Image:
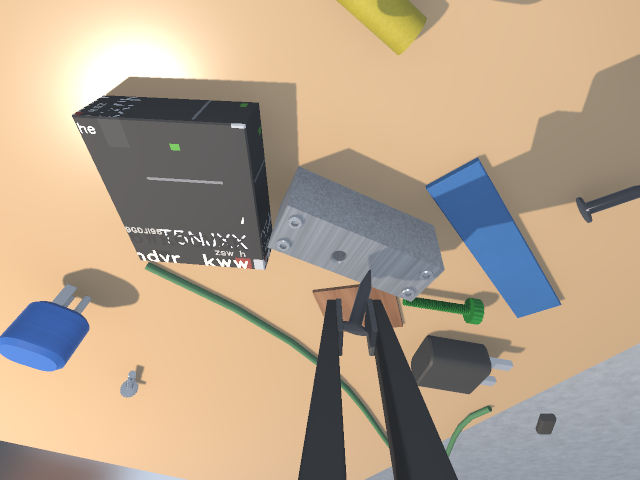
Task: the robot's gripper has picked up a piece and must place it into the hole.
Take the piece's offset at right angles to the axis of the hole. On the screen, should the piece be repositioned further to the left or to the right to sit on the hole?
It should be repositioned further to the left.

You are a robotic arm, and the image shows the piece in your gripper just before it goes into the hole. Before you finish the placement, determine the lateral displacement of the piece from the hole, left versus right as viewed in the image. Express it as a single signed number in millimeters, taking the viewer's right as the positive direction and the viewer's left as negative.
+13.1 mm

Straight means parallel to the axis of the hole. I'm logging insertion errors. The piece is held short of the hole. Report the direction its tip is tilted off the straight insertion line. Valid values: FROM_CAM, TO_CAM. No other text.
TO_CAM

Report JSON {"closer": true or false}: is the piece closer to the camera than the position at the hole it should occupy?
{"closer": false}

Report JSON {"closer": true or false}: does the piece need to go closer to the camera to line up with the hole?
{"closer": true}

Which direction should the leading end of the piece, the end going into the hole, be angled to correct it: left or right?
left

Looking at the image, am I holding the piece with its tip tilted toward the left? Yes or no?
No

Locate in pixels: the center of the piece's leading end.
(370, 270)

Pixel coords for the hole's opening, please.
(339, 257)

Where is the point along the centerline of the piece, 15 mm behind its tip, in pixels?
(361, 302)

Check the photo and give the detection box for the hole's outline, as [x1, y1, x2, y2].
[332, 252, 346, 262]

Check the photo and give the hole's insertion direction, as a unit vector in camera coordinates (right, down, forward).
[0.10, -0.66, 0.74]

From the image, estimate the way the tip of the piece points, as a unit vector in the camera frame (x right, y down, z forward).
[0.31, -0.82, 0.48]

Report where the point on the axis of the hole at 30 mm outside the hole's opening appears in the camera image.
(334, 316)

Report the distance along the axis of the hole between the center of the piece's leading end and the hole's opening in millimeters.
2.0 mm

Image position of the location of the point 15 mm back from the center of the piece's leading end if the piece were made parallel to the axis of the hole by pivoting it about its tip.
(370, 298)

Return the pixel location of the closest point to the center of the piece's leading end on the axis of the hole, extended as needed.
(339, 260)

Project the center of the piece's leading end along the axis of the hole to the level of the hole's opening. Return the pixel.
(370, 266)
